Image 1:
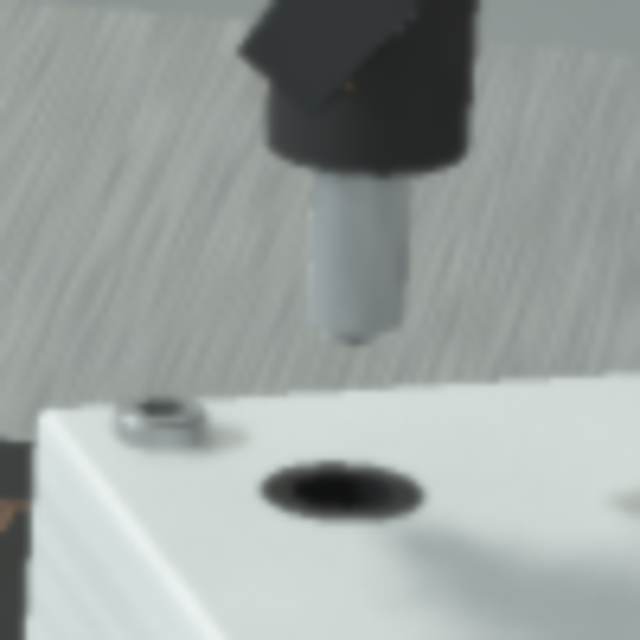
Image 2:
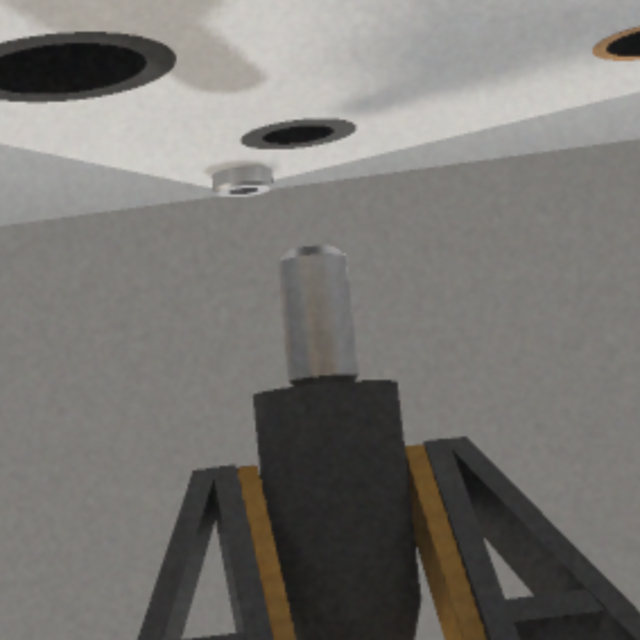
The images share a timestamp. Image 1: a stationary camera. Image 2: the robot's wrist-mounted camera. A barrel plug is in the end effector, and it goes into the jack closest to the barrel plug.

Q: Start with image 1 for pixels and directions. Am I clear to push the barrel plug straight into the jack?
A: Yes. It's lined up and straight, so guide it straight in.
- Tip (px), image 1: [354, 332]
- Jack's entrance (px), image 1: [342, 492]
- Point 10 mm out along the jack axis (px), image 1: [353, 323]
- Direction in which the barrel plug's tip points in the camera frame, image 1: [-0.09, 0.96, 0.25]
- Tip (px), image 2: [310, 250]
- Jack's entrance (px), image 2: [298, 134]
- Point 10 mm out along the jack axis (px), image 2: [310, 257]
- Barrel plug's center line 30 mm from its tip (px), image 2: [350, 638]
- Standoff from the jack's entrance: 9 mm
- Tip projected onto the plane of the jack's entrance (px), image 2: [298, 133]
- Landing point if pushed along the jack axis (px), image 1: [344, 492]
